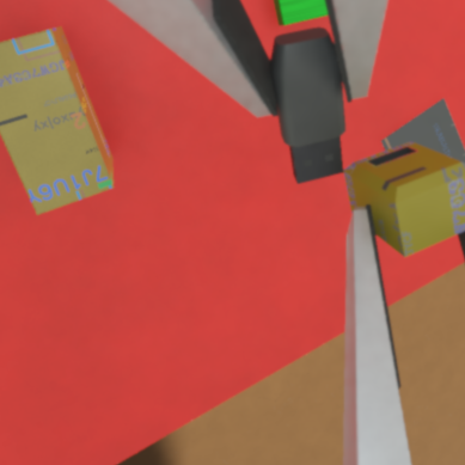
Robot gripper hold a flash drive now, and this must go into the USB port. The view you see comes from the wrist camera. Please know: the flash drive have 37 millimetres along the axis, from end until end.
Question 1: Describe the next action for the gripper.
Swing the flash drive's tail end 5° left and 14° farther from the camera, pivoting on its leading end. Roll it 10° counterclockwise, as seen from its tail end. Shift the flash drive 1.9 cm right and 0.5 cm farther from the camera. Then push it straight in.
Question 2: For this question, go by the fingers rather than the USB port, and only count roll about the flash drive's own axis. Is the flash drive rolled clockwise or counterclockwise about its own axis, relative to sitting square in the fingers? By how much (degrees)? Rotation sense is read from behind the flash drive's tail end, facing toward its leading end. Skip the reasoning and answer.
counterclockwise, 14°
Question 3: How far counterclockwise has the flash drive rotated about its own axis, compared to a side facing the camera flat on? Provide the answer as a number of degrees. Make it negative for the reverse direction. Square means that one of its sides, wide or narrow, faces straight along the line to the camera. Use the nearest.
12
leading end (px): (318, 174)
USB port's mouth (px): (391, 156)
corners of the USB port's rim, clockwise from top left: (366, 161), (406, 146), (417, 151), (376, 166)
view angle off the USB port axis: 68°
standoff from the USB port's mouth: 0.1 cm
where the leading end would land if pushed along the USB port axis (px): (319, 178)
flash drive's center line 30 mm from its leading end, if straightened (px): (293, 56)
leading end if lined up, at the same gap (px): (391, 152)
